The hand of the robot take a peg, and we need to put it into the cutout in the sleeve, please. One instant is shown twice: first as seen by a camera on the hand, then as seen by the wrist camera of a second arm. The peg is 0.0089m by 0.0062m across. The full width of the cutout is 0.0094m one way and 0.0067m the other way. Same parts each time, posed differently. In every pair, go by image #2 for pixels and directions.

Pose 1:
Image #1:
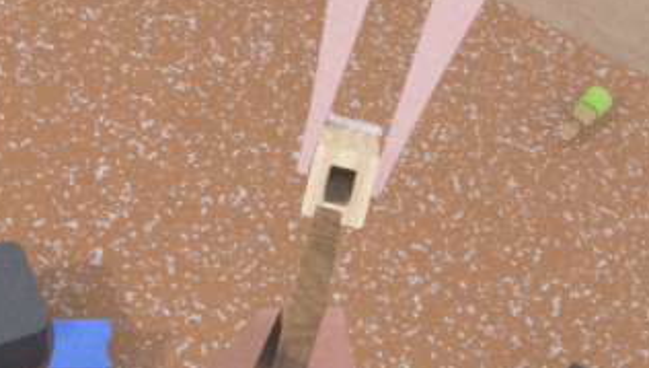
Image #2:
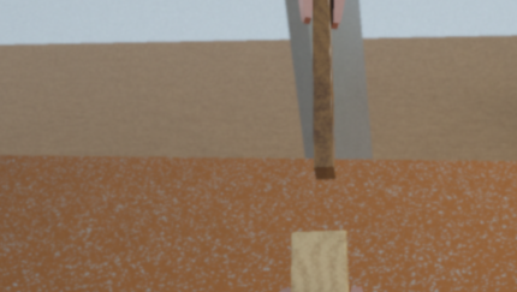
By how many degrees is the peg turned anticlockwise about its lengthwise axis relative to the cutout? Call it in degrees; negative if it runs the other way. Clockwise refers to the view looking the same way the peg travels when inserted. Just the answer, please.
-3
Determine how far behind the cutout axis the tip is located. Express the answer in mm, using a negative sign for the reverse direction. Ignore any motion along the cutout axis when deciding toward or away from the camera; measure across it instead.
3.3
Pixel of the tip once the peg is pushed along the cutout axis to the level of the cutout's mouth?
(326, 246)
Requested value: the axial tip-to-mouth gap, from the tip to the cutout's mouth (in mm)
24.4

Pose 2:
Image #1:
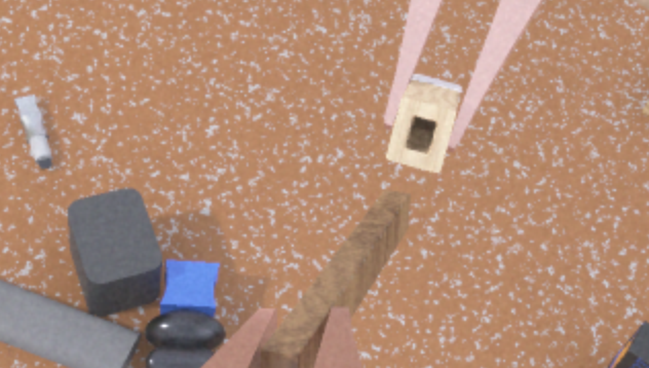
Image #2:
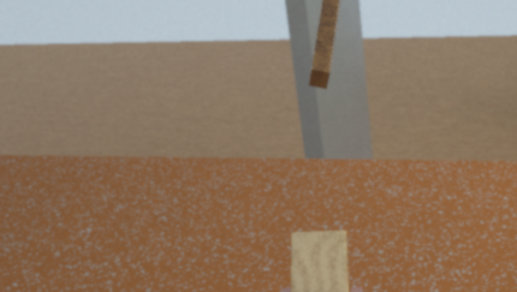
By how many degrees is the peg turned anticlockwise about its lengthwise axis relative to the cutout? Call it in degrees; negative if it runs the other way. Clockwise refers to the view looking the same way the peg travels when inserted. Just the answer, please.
9
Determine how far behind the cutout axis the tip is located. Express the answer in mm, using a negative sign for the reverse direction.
3.5
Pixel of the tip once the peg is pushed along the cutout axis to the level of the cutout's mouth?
(321, 246)
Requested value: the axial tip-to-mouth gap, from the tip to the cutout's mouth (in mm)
60.4

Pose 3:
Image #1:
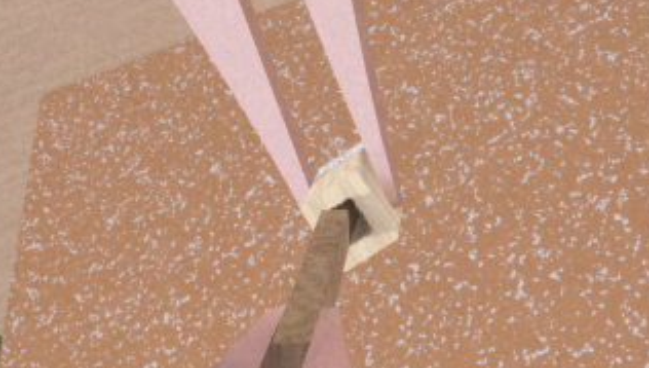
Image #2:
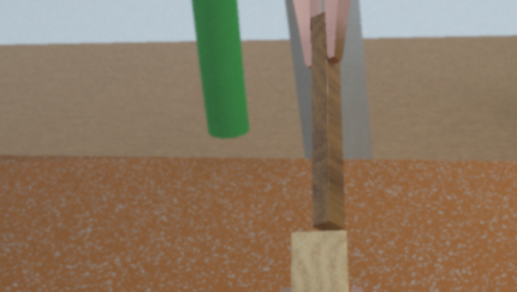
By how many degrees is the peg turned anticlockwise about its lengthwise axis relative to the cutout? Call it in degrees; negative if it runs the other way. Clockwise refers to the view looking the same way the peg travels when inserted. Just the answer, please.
-32
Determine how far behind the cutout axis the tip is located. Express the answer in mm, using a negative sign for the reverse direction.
-1.4
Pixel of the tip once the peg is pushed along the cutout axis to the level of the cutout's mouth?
(329, 240)
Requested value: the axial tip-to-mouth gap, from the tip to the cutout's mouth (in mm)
4.0

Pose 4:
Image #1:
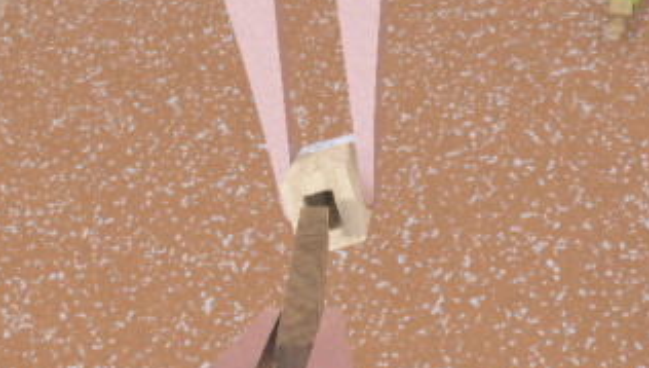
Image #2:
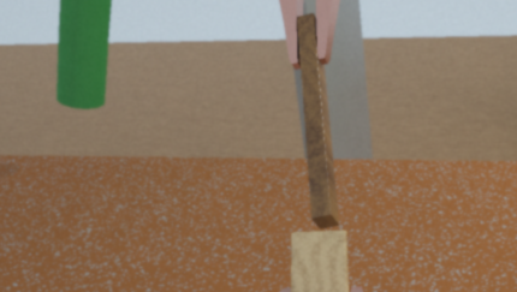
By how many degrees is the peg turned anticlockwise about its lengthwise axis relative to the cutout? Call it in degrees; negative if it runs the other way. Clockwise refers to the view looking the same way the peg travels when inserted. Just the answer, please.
-16
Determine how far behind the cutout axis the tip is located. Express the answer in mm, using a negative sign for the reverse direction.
0.8
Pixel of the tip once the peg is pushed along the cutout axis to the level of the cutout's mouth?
(325, 243)
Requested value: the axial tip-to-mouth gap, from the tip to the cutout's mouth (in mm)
6.8

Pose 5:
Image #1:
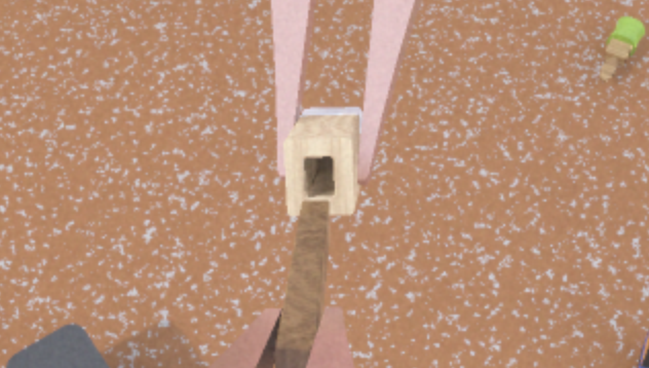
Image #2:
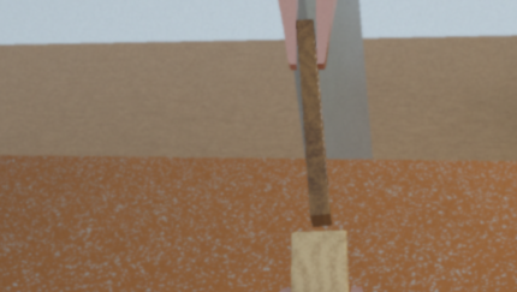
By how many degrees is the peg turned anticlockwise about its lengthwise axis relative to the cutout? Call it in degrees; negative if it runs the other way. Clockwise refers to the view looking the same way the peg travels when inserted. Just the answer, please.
-2
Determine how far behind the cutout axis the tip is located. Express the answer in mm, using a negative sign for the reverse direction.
7.3
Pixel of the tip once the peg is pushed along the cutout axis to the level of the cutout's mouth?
(321, 251)
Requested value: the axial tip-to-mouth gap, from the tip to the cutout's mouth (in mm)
10.0
